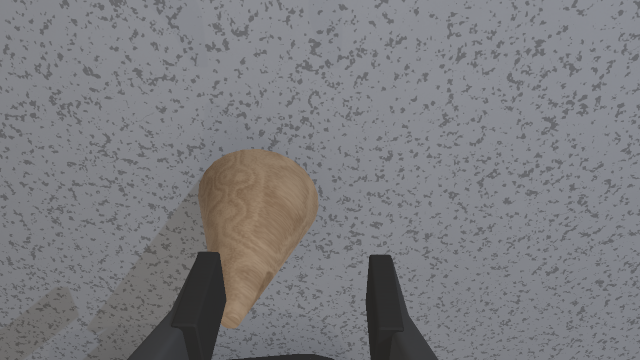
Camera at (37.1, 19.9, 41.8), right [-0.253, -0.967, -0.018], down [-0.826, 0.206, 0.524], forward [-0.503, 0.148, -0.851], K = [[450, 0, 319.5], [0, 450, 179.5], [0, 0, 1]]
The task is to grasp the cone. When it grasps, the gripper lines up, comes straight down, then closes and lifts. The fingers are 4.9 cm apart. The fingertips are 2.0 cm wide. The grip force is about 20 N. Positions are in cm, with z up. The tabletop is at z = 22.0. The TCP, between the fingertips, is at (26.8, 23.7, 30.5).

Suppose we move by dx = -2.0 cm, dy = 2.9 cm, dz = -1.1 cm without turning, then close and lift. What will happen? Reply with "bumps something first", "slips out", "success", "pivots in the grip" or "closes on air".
success

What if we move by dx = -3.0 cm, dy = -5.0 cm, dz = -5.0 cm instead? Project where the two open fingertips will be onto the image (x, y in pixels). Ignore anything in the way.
(373, 227) and (482, 229)

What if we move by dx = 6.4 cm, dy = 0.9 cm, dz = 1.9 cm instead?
(72, 149) and (279, 152)

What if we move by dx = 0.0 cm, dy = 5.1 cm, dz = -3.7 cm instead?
(130, 236) and (244, 238)
